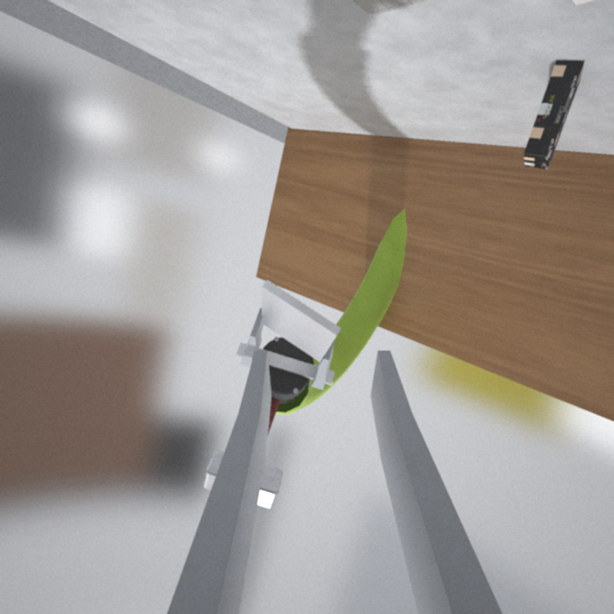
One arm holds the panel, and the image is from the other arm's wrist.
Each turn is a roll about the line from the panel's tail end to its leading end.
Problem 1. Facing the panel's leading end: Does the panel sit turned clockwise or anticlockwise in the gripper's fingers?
clockwise

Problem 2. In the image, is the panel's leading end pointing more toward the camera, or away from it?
toward
